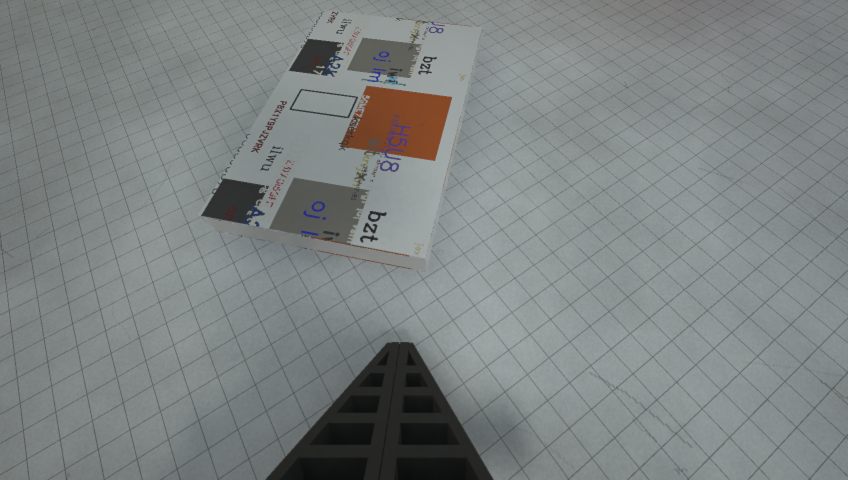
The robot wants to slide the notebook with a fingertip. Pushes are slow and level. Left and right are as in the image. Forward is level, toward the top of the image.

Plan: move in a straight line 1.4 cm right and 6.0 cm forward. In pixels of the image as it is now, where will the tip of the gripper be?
[441, 192]

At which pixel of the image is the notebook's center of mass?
[364, 116]

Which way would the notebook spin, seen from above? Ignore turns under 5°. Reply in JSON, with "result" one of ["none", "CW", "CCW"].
{"result": "CCW"}

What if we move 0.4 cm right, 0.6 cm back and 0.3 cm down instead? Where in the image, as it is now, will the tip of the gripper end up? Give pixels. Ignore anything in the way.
[414, 375]

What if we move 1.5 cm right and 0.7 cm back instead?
[449, 374]

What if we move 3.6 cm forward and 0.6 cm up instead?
[402, 238]
